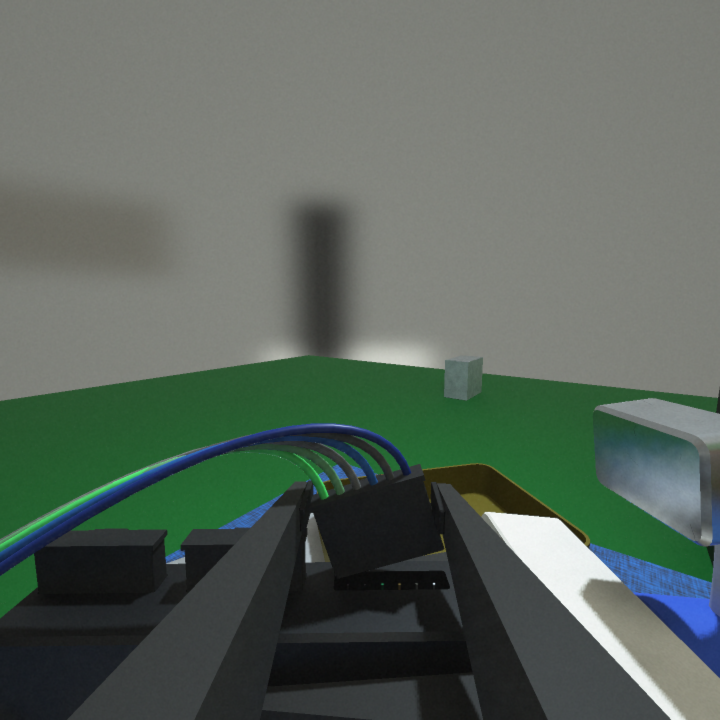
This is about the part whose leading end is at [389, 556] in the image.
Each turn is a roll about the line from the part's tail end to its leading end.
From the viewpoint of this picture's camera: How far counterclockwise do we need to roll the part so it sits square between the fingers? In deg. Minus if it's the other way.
0

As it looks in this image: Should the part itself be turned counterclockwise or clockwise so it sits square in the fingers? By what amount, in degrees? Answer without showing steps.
0 degrees
